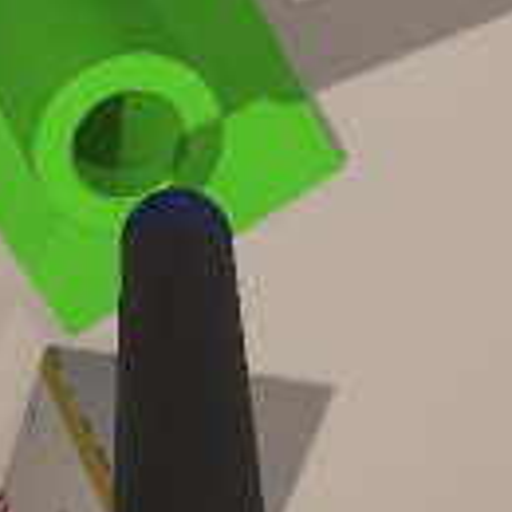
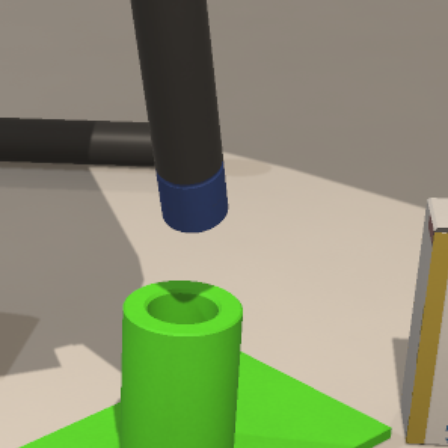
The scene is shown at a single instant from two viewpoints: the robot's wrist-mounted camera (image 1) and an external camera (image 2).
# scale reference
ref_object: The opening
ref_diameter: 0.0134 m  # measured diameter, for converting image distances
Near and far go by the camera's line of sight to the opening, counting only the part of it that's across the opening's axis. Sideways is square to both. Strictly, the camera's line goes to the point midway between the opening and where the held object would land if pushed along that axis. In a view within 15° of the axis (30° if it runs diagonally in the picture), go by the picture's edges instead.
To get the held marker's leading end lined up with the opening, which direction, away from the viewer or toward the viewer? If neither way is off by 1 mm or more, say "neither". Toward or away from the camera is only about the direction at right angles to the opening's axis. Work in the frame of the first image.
toward
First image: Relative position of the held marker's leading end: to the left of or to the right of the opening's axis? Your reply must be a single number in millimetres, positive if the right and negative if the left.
-0.9
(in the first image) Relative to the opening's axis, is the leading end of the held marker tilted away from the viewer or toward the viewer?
away
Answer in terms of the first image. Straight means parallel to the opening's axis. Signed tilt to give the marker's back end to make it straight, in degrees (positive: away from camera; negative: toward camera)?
+19.0°
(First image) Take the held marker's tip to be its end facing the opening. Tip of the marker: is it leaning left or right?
Right.
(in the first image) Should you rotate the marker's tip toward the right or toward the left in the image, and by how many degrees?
Toward the left, 8.0°
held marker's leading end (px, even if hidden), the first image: [176, 239]
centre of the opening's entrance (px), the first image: [130, 147]
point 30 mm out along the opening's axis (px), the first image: [209, 279]
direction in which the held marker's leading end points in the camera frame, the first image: [-0.01, -0.44, 0.90]
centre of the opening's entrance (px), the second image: [182, 306]
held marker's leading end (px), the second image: [195, 213]
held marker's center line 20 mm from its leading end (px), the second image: [184, 128]
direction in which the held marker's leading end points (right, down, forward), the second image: [0.16, 0.61, 0.78]
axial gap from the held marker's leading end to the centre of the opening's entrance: 18.6 mm
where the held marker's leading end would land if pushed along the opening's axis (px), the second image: [191, 305]
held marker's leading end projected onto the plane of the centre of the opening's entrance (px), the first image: [129, 160]
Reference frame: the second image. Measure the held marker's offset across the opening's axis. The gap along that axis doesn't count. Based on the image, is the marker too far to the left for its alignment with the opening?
No
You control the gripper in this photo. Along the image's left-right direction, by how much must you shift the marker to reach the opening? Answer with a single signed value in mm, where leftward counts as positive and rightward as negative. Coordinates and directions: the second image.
+1.6 mm
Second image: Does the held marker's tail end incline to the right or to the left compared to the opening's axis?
left
